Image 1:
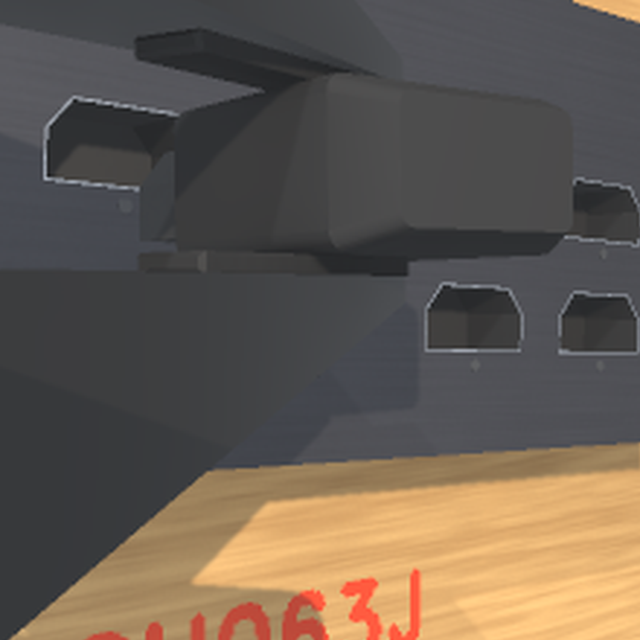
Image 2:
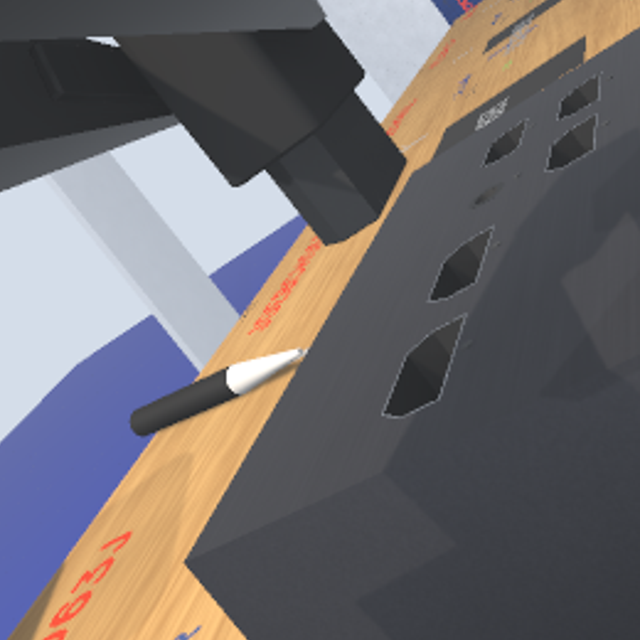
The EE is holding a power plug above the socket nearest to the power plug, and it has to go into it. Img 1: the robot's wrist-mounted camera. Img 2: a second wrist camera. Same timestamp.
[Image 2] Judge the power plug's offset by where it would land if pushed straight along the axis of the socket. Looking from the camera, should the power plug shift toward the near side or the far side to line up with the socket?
Far side

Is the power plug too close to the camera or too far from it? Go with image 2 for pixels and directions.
Too close

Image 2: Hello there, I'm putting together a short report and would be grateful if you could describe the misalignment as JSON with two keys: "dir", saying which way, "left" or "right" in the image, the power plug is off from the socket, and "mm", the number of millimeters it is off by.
{"dir": "right", "mm": 8}

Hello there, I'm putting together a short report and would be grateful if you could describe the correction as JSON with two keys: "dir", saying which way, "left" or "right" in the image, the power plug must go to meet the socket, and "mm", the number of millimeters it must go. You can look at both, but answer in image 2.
{"dir": "left", "mm": 8}

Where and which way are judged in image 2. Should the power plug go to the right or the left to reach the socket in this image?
The left
